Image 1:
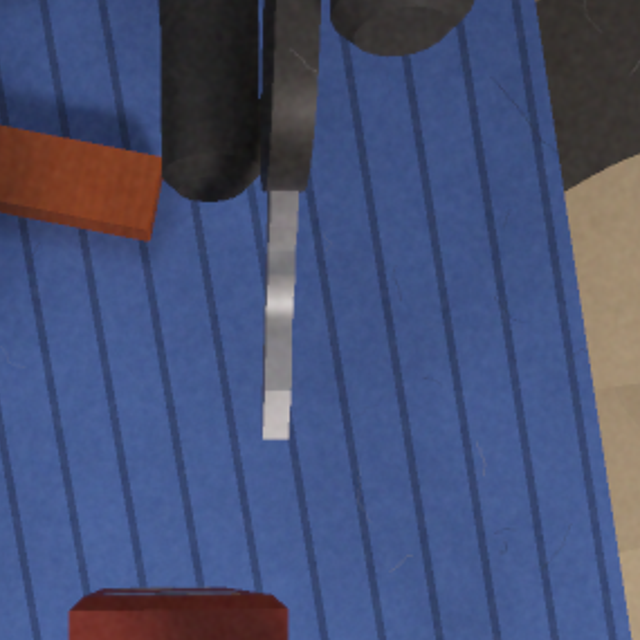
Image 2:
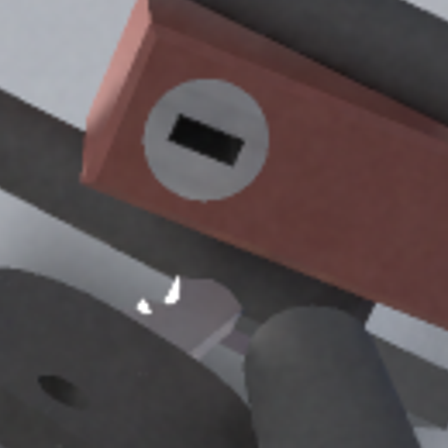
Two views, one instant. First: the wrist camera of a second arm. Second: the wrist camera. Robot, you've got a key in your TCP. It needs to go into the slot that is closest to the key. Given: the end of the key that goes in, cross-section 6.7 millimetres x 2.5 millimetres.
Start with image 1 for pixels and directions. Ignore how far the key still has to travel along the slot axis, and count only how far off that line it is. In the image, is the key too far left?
No
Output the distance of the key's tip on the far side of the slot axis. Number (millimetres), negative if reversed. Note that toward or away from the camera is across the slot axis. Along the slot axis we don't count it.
+5.2
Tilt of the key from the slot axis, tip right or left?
left
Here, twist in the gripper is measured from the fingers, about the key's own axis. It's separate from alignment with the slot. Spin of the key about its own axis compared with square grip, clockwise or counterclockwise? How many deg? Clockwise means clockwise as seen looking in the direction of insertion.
clockwise, 26 degrees
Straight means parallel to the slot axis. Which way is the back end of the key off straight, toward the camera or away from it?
Toward the camera, by 20°.
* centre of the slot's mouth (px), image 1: (172, 593)
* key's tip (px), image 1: (274, 436)
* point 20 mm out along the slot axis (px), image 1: (169, 380)
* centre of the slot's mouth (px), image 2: (206, 140)
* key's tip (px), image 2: (214, 295)
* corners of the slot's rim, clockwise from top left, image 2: (178, 113), (245, 140), (233, 167), (166, 140)
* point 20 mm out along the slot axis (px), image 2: (218, 192)
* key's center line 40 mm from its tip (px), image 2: (68, 401)
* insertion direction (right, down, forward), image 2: [-0.01, -0.21, 0.98]
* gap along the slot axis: 15.2 mm
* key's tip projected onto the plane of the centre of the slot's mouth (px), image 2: (205, 246)
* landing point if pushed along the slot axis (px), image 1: (277, 591)
